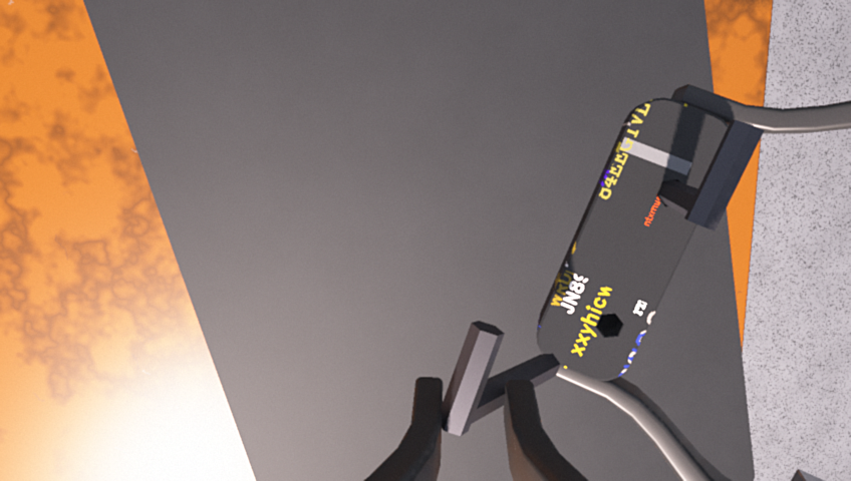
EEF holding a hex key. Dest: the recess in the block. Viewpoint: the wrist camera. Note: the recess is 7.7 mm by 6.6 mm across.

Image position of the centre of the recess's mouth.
[609, 325]
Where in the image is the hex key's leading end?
[548, 364]
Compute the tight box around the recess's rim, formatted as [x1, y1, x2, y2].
[596, 313, 622, 336]
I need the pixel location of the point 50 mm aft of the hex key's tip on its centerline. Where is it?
[463, 408]
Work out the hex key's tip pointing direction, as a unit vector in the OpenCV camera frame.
[0.50, -0.03, 0.86]
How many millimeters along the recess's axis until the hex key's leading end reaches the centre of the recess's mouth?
17.2 mm
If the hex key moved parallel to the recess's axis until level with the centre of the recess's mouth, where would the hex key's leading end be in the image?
[549, 345]
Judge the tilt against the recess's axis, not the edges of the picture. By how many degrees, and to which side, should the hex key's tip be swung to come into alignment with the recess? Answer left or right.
18.1 degrees, left
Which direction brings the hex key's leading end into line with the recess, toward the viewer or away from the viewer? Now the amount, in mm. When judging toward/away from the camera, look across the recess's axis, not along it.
Toward, 4.8 mm
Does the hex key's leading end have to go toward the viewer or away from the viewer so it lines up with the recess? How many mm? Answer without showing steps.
Toward, 4.8 mm
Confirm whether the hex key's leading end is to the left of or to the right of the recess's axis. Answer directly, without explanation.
Left
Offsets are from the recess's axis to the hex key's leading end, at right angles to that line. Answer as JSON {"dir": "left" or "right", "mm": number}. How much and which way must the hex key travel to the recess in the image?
{"dir": "right", "mm": 17.4}
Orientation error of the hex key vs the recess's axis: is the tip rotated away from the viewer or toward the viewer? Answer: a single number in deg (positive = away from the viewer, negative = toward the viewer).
9.4
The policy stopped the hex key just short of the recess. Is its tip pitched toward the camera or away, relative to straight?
Its tip is pitched away from the camera.
